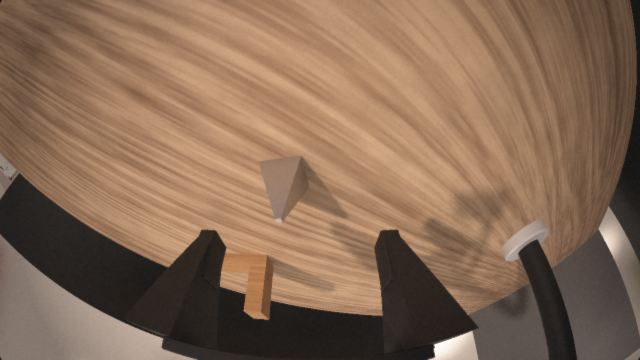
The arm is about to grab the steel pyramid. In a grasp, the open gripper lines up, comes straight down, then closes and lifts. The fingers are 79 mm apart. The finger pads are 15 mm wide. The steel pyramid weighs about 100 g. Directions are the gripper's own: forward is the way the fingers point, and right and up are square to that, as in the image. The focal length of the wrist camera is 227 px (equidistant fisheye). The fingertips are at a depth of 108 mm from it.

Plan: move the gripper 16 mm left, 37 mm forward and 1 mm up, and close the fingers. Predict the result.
It's held firmly, and lifts cleanly.

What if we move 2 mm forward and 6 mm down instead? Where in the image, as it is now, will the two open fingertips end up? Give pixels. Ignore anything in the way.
(226, 242) and (374, 242)

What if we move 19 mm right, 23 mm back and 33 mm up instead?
(225, 245) and (453, 237)

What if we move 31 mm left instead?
(174, 235) and (313, 241)

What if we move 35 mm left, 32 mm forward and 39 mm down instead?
(207, 228) and (310, 231)
